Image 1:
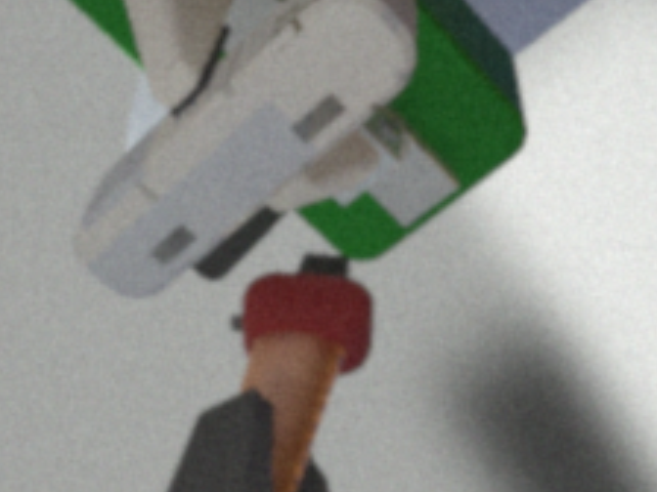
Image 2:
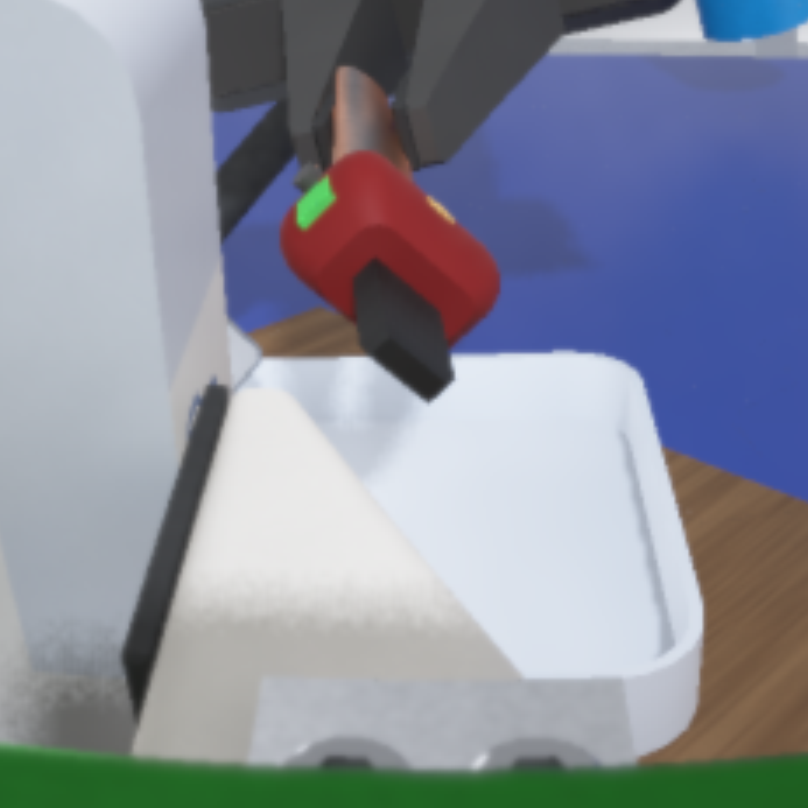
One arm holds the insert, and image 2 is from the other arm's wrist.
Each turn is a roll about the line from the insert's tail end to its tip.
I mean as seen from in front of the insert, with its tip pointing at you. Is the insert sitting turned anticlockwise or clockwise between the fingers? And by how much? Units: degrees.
anticlockwise, 31 degrees
